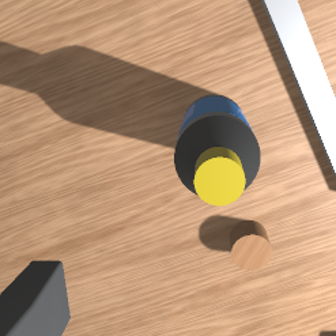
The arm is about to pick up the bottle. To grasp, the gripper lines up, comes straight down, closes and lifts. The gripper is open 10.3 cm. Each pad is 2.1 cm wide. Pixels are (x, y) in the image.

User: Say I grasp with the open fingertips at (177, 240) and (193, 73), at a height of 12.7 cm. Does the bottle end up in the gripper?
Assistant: No.
